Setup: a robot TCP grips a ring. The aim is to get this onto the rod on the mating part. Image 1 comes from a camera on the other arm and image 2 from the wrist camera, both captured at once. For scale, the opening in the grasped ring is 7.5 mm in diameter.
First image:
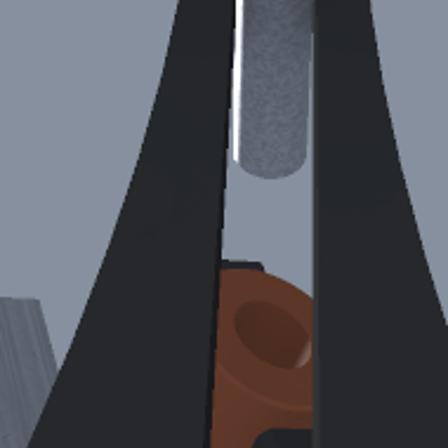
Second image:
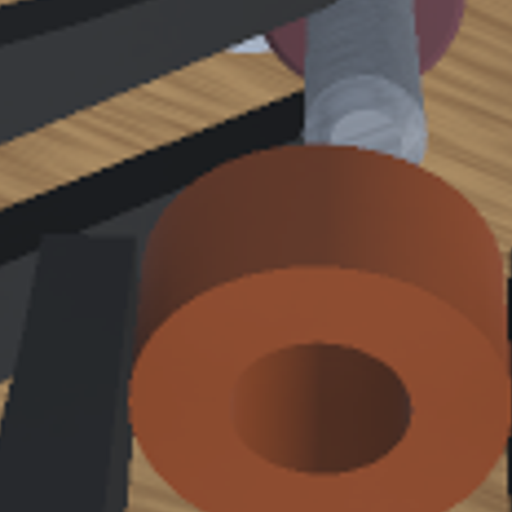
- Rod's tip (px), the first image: (269, 163)
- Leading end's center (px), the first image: (272, 333)
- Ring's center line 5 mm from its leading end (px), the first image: (251, 377)
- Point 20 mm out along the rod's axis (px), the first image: (264, 334)
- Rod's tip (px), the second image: (365, 144)
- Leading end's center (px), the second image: (322, 278)
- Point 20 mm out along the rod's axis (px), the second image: (371, 299)
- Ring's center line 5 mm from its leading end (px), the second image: (321, 364)
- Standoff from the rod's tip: 17.6 mm
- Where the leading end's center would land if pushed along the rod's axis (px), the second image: (323, 144)
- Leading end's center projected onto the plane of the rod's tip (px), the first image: (277, 181)
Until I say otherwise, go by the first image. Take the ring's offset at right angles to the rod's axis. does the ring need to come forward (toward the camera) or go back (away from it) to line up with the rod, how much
back, 2.0 mm
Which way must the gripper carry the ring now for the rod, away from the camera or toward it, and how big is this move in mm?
Away from the camera, 2.0 mm.
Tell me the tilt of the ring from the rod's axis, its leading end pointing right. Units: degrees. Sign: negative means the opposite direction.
+21
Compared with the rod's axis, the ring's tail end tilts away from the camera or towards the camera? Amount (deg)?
Towards, 9°
